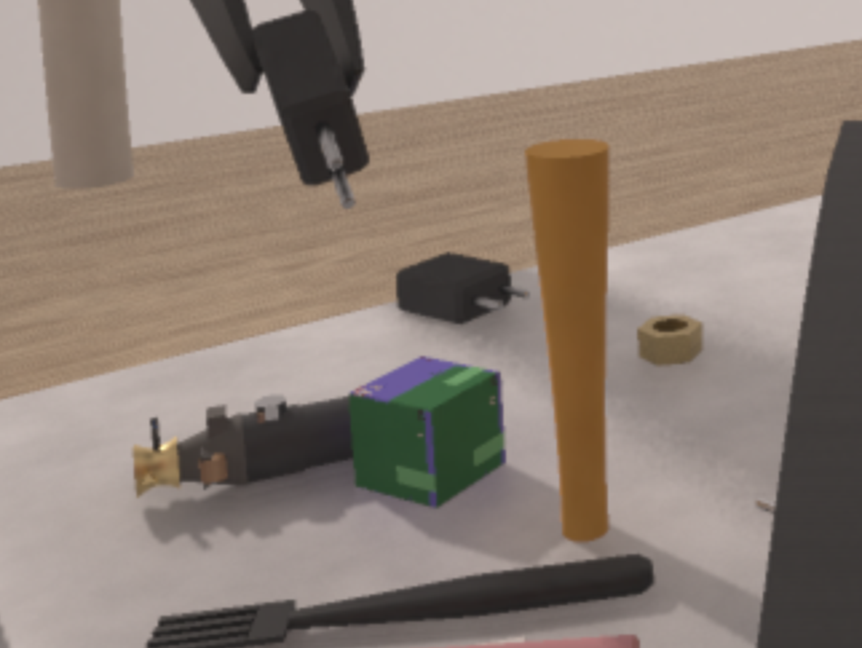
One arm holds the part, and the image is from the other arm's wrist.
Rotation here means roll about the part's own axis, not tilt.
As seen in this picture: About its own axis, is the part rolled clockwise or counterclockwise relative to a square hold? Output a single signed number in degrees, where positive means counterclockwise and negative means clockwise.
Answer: 28

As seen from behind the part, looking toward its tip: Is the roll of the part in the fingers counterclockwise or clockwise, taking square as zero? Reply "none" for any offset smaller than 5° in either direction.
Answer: clockwise

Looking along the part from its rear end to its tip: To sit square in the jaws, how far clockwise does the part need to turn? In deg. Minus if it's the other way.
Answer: -28

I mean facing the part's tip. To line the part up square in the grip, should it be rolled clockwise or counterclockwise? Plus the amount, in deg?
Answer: clockwise, 28°

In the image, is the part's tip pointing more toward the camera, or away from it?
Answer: toward
